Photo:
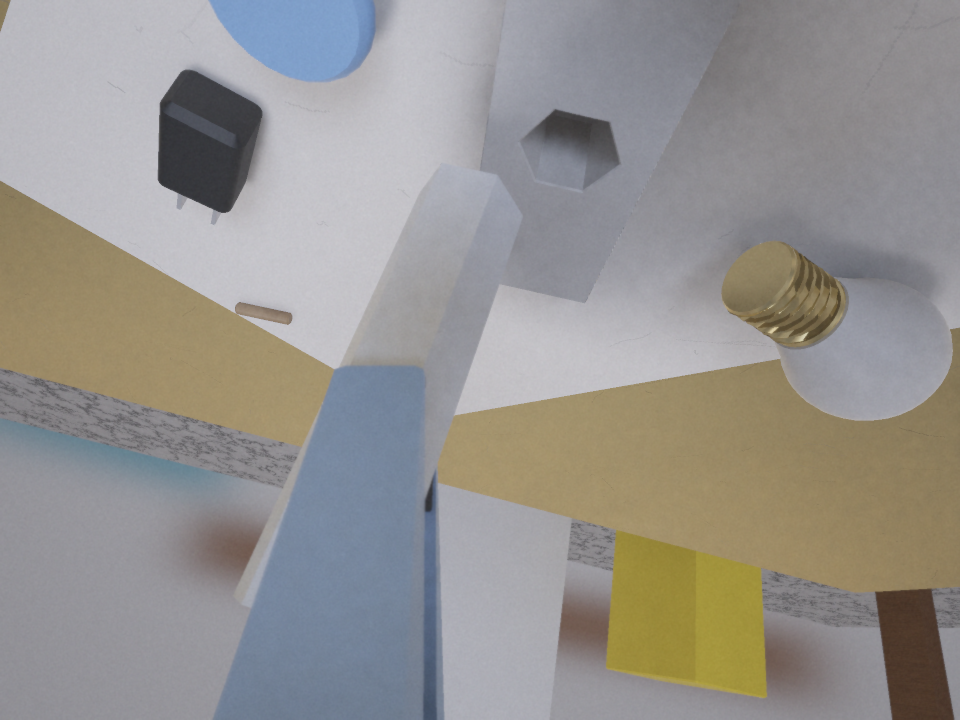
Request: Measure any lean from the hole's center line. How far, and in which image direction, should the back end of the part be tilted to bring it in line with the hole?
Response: 6° to the right
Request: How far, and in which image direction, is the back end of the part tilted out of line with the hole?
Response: 6° to the left
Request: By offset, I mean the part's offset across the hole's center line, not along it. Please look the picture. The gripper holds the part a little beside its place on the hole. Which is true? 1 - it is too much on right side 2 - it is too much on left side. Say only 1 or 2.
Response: 2
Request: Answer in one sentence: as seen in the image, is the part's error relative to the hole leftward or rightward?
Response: Its error is leftward.
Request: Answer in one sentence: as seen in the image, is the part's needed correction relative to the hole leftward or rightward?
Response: Its needed correction is rightward.
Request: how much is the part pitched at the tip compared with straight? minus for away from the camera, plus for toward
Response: +2°
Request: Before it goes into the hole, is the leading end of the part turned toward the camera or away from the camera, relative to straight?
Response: toward
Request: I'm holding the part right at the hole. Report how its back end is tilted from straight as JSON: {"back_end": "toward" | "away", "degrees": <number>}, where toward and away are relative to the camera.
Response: {"back_end": "away", "degrees": 2}
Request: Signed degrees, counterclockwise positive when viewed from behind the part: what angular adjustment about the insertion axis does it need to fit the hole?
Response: -7
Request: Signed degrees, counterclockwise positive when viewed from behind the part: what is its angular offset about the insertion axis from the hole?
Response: +7
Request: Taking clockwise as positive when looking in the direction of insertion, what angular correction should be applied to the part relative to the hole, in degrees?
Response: 7°
